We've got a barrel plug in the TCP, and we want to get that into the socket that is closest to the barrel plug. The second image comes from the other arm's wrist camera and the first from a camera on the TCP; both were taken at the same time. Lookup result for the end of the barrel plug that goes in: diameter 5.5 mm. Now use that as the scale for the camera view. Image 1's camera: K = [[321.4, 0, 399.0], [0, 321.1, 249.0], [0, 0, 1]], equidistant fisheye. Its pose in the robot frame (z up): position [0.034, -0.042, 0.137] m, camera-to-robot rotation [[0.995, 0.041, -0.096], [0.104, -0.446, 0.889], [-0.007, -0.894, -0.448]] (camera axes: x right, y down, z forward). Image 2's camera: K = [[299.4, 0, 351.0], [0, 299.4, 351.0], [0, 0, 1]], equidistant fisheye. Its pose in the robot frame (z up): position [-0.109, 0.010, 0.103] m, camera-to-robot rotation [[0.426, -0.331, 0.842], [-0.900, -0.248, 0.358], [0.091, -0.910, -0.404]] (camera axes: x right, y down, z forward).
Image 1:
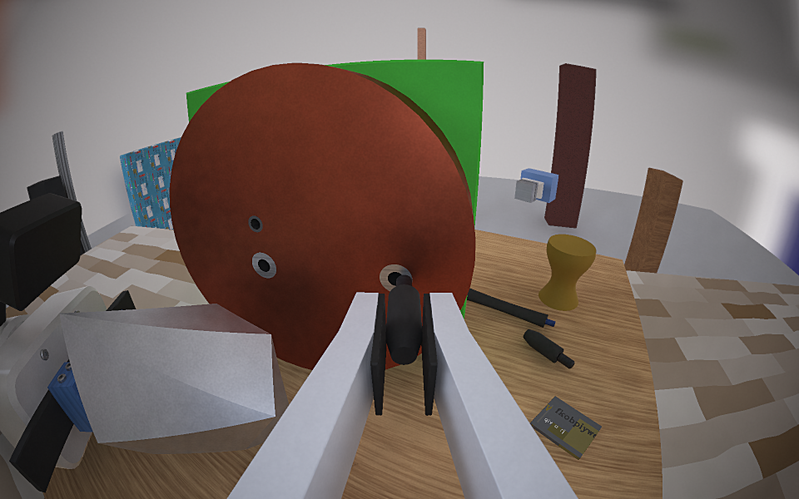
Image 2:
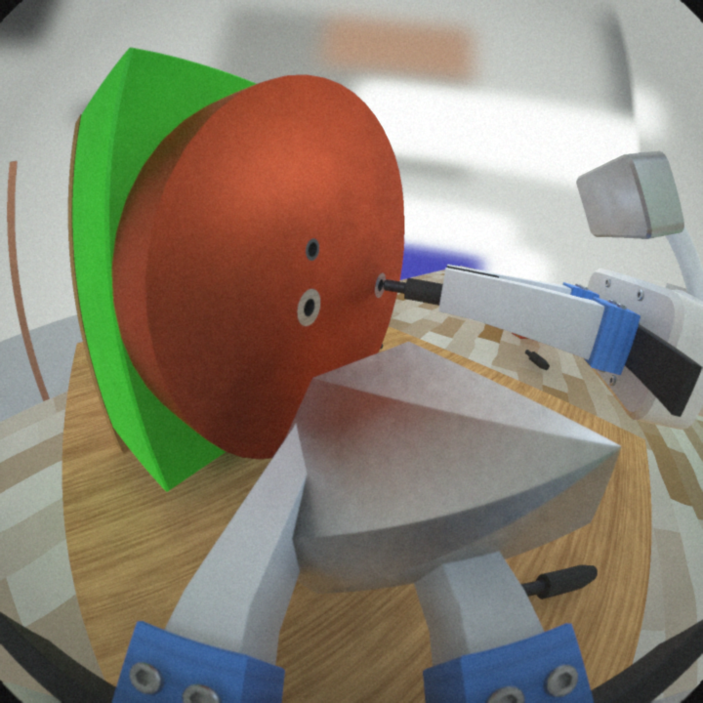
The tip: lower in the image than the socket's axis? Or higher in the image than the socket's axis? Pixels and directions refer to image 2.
higher
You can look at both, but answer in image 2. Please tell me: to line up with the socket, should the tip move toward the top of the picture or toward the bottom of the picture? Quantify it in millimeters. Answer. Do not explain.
down, 0.7 mm
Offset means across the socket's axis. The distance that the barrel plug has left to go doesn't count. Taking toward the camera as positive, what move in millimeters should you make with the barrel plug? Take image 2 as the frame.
3.0 mm
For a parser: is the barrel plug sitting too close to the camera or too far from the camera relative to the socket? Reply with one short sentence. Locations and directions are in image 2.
It is too far from the camera.
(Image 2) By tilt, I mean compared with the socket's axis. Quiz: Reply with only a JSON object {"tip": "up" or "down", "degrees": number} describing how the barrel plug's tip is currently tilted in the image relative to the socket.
{"tip": "down", "degrees": 2}
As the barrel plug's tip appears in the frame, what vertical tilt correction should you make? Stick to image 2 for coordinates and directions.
Tip tilted up
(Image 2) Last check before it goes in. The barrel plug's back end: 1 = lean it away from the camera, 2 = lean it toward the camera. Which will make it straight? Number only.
2
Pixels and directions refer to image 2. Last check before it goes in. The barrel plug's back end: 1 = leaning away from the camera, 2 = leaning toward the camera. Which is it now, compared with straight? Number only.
1
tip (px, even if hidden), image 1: (404, 280)
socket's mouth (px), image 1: (395, 278)
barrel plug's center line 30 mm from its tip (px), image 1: (404, 336)
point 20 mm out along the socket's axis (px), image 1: (383, 312)
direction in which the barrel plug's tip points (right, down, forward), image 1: [0.01, -0.44, 0.90]
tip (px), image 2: (384, 284)
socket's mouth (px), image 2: (380, 285)
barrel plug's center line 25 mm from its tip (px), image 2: (435, 293)
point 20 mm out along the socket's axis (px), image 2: (421, 294)
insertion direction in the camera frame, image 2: [-0.87, -0.27, 0.42]
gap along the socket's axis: 0.5 mm
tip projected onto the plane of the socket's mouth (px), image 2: (383, 284)
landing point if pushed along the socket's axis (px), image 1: (404, 279)
